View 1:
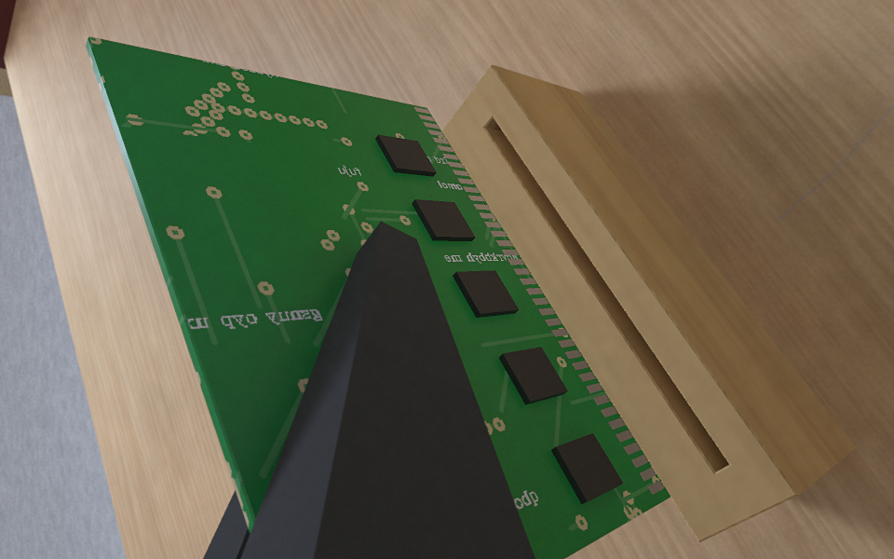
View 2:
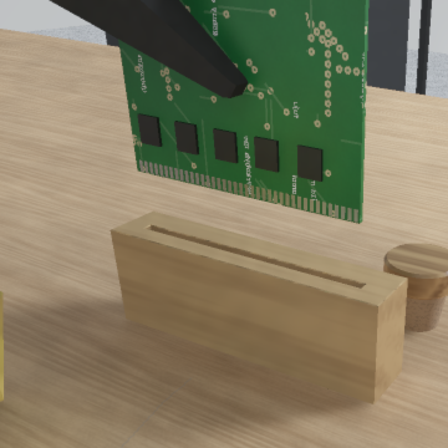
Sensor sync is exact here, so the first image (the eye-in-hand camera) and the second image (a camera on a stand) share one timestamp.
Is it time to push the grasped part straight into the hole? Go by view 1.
Yes. It's lined up and straight, so slide it straight in.
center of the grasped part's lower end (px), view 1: [528, 276]
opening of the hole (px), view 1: [589, 272]
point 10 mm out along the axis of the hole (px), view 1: [558, 273]
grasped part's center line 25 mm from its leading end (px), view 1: [417, 281]
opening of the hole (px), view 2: [247, 254]
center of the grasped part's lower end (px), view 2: [242, 195]
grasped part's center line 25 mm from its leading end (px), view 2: [236, 108]
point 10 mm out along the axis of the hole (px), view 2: [245, 223]
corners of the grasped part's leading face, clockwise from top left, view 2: [141, 172], [145, 171], [356, 221], [353, 222]
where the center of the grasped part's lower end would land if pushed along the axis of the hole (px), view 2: [246, 253]
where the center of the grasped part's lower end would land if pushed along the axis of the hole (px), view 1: [591, 273]
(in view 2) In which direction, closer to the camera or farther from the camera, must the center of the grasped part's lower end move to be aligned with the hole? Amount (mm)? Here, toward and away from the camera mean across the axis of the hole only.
0.1 mm closer
